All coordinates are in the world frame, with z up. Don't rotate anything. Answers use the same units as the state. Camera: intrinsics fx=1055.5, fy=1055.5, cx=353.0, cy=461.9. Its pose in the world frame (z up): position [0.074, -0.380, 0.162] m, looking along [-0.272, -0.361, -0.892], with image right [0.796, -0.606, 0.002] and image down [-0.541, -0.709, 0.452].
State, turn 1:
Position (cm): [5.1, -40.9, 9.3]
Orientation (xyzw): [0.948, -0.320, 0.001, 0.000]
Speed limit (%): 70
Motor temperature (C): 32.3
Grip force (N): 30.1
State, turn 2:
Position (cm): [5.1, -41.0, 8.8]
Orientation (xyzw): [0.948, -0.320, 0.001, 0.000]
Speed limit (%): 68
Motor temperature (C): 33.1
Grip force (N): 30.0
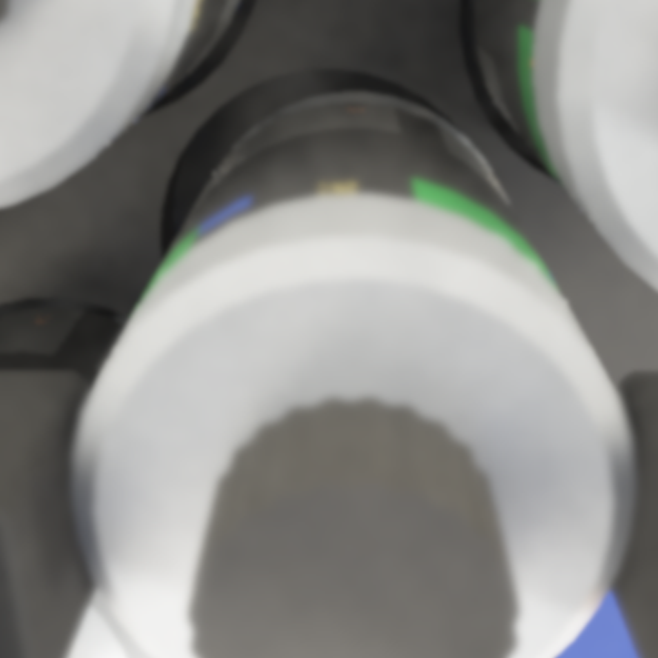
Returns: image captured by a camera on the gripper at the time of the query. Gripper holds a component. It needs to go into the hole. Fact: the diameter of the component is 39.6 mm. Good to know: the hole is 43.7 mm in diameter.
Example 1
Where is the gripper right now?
[5.1, -41.0, 8.8]
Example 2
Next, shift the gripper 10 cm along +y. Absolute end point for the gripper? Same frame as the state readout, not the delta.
[5.1, -31.0, 8.8]
